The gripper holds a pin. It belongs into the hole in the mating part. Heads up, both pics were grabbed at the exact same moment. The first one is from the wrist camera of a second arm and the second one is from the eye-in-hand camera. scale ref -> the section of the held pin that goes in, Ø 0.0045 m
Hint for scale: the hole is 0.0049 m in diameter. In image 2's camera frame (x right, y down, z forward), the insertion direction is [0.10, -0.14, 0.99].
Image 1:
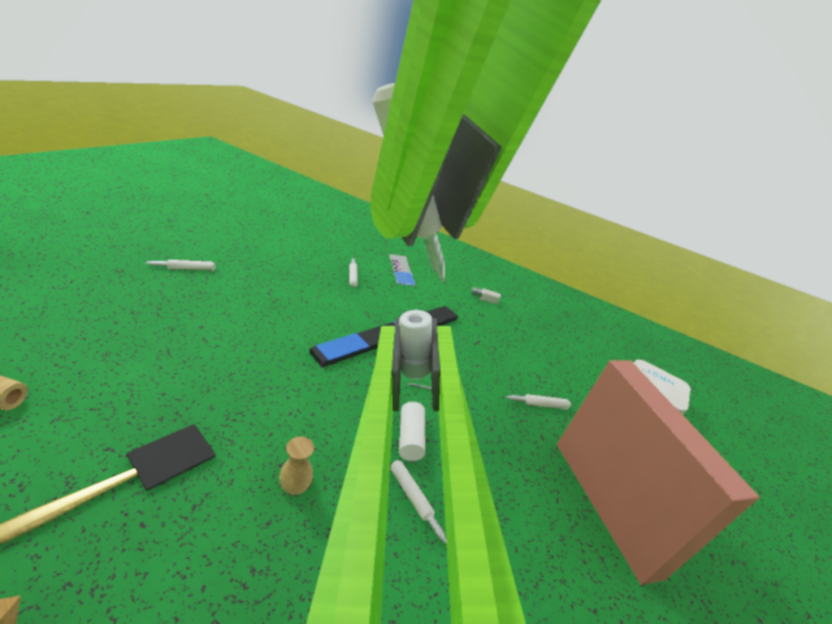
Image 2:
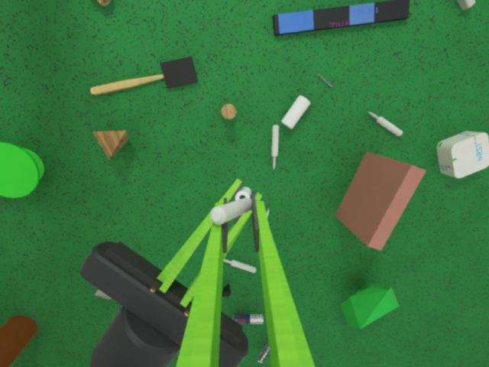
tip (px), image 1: [443, 281]
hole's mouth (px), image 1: [415, 318]
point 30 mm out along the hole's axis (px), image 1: [415, 234]
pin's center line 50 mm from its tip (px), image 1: [399, 133]
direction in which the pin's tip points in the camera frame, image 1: [0.27, 0.76, 0.60]
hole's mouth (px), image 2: [242, 198]
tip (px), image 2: [257, 200]
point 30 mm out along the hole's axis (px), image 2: [237, 207]
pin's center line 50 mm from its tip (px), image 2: [226, 212]
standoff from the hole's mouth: 10.0 mm
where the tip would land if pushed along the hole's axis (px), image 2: [257, 197]
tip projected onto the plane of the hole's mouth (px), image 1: [442, 306]
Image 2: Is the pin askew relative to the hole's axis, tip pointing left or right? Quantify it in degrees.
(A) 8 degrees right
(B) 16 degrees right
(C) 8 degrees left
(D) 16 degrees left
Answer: B
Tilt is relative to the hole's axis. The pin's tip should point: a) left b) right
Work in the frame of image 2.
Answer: a
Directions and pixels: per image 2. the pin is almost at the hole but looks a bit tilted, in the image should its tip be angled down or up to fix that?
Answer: its tip should be angled up.
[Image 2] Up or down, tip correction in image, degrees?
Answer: Up 4°
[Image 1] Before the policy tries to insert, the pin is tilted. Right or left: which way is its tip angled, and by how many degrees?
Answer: Right, 15 degrees
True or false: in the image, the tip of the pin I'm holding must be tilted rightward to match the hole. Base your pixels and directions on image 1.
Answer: False
